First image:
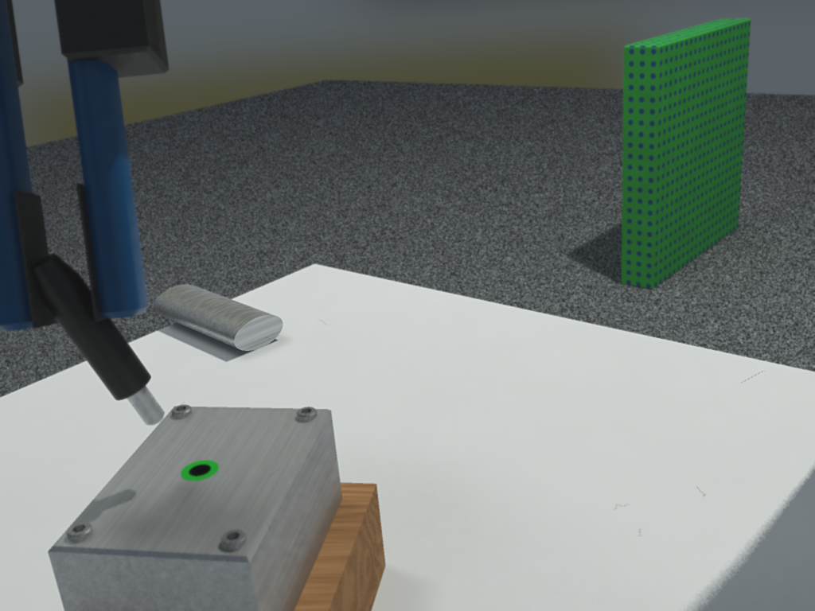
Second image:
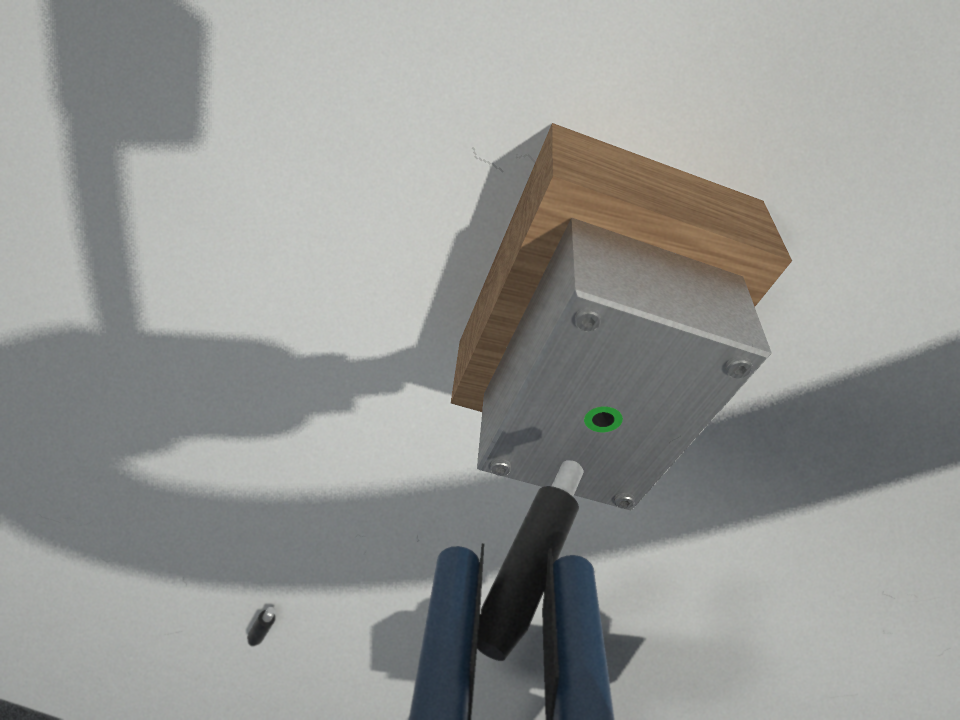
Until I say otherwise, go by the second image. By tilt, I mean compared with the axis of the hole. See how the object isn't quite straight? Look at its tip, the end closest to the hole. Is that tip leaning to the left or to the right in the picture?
Right
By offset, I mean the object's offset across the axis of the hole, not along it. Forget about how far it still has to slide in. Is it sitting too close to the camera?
Yes
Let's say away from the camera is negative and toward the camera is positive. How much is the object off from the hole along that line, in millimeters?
+2 mm
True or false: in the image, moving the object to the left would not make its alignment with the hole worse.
False
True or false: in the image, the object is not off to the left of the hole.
False
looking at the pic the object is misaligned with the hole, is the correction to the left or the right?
to the right
